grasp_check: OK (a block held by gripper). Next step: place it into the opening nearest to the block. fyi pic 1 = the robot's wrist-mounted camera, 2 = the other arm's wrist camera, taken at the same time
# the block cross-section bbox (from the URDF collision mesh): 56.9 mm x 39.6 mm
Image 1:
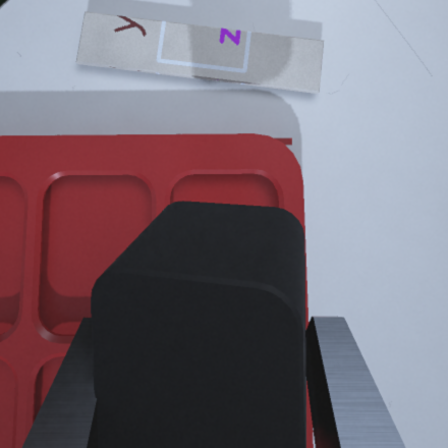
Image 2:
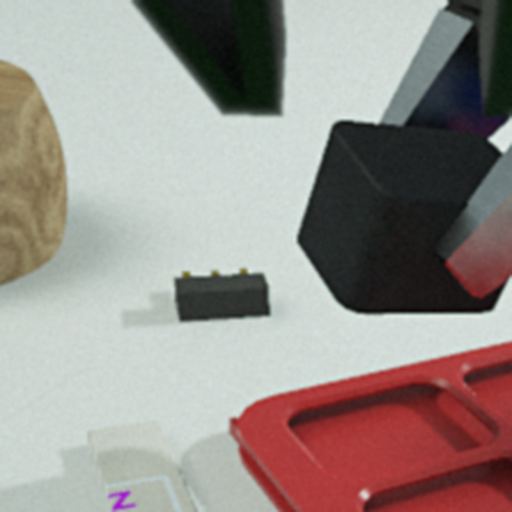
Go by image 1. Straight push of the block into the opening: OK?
Not yet. Tilt the block's tail end 15° right and 10° toward the camera, pivoting on its leading end. Then push it straight in.
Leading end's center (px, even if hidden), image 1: (230, 306)
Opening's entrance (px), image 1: (224, 253)
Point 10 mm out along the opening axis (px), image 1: (225, 261)
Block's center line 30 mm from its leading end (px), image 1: (200, 400)
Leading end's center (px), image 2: (397, 274)
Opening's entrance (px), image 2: (390, 423)
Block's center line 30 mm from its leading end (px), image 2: (433, 184)
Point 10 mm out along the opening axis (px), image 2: (392, 397)
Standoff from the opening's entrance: 53 mm
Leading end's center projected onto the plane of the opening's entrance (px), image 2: (386, 424)
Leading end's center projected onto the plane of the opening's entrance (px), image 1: (224, 249)
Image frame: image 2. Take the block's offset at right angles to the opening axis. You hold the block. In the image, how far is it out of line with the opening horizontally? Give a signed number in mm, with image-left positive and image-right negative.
+1 mm
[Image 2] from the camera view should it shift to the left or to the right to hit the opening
to the right
